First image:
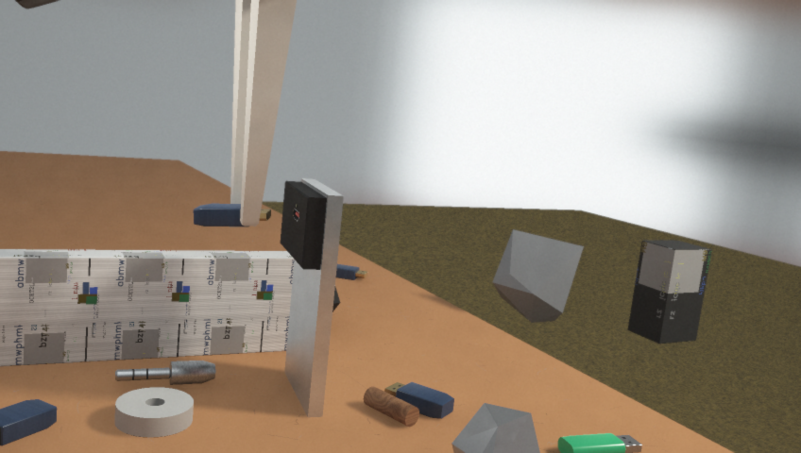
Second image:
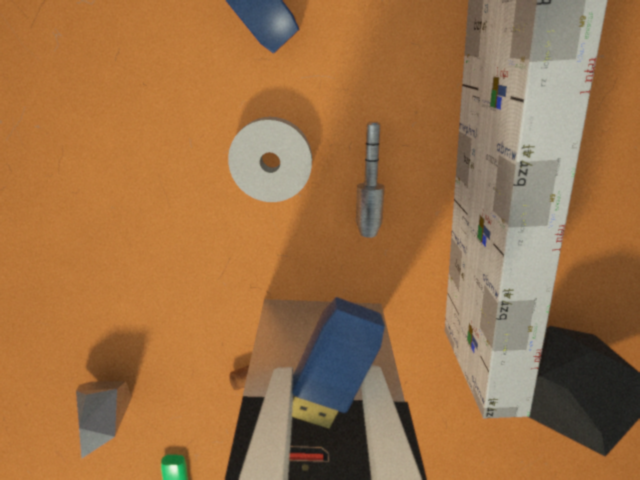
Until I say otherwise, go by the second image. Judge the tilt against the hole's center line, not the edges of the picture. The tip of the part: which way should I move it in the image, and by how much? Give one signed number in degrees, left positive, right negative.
-19.9°
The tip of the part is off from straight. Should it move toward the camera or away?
away
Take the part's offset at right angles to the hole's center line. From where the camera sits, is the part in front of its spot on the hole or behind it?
behind
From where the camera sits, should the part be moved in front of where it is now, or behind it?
in front
